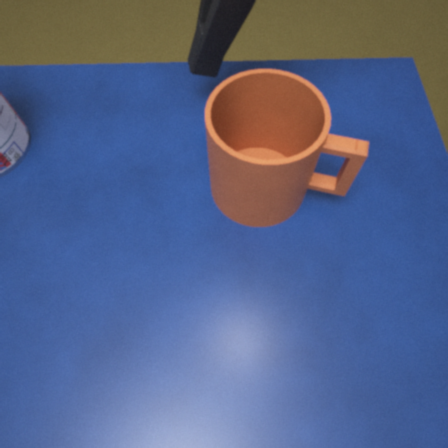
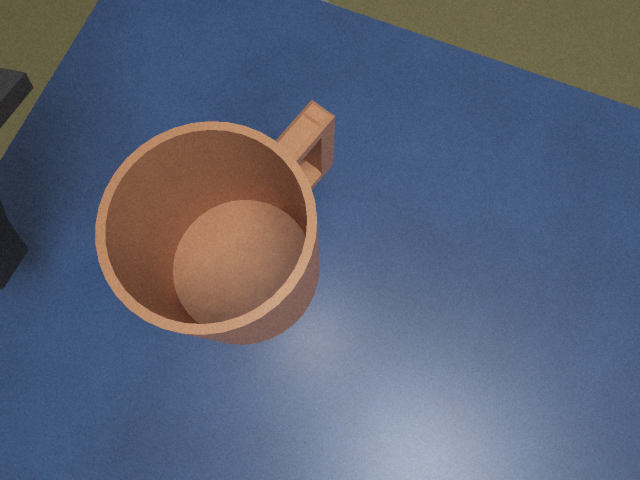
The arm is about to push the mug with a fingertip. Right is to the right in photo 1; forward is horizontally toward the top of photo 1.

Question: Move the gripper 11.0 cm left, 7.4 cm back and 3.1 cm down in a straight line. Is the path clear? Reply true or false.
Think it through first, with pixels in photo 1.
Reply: Path of the gripper's tip: (202, 68) to (70, 162)
Height above the table: 4.1 cm to 1.0 cm
Nothing is in the way.
Answer: true
